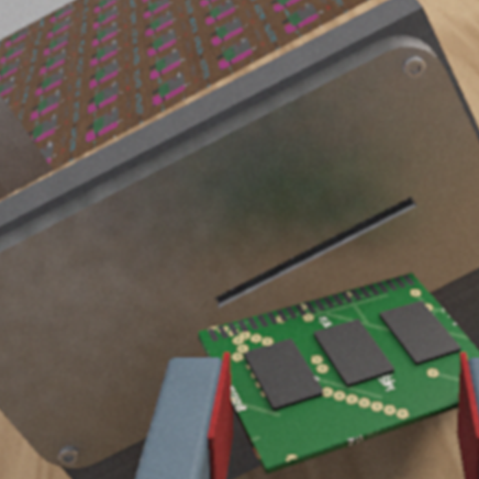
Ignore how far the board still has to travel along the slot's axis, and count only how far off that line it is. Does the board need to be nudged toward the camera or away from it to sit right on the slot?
Toward it
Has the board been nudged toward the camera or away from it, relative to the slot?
Away from it
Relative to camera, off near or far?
Far
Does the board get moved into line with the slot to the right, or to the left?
right
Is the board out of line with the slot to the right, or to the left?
left
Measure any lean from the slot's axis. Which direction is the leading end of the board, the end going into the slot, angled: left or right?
left
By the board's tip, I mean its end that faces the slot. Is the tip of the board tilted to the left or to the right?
The tip is tilted to the left.
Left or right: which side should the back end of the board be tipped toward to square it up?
Left
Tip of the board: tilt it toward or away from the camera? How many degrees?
Away, 8.3°
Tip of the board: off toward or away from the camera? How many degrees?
Toward, 8.3°
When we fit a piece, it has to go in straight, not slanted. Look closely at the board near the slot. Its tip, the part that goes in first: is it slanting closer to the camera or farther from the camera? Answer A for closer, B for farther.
A
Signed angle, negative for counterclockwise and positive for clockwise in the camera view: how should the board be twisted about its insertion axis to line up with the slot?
-25.9°
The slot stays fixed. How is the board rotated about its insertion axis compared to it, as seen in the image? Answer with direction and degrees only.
clockwise 25.9 degrees
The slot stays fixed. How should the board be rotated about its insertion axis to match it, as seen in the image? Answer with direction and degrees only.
counterclockwise 25.9 degrees
